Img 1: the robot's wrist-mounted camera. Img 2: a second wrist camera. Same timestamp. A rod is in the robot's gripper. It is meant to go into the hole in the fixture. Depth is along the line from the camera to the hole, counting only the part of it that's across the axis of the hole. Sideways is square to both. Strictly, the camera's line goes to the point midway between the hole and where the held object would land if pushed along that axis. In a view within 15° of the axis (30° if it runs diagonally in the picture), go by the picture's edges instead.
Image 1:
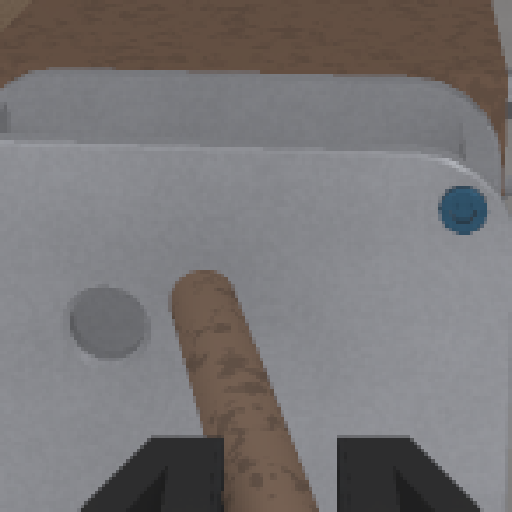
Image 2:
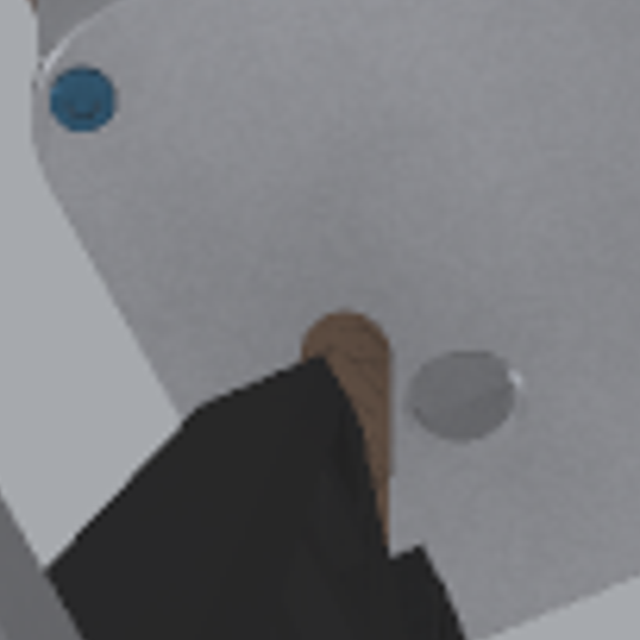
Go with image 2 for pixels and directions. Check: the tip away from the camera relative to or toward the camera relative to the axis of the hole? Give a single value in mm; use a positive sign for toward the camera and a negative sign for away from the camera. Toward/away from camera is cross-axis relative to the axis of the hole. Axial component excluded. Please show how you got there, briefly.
Image 2: tip at (345, 355), hole at (464, 403)
Image 1: tip at (202, 300), hole at (105, 328)
Let g be the gap along the axis, d the offset away from image 2's camera, and s the offset to the right in image 2
s ≈ -7.9 mm
In image 2 it looks -5.3 mm out along the axis: 0.57 g + 0.82 d + 0.03 s = -5.3
In image 1 it looks 7.6 mm across the axis (right is positive): -0.98 d + 0.19 s = 7.6
Solving: g = 4.5 mm, d = -9.3 mm
Answer: 9.3

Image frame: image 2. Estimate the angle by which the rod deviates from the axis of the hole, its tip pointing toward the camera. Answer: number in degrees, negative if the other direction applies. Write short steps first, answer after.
If it were straight, the rod would be seen about 33° from end-on
It's seen about 18° from end-on
Its back end leans 33 - 18 = 15° toward the camera, so its tip points away from the camera
Answer: -15
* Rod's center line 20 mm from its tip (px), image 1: (234, 396)
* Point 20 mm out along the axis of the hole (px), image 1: (62, 427)
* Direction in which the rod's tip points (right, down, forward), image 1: [-0.19, -0.22, 0.96]
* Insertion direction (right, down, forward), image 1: [0.09, -0.23, 0.97]
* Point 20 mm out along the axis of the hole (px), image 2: (505, 566)
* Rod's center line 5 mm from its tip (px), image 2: (344, 377)
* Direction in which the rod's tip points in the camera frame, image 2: [0.08, -0.13, 0.99]
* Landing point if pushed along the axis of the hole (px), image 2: (339, 322)
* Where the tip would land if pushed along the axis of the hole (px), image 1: (208, 281)

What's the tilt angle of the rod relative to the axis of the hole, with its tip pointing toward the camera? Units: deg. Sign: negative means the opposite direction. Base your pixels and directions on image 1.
-6
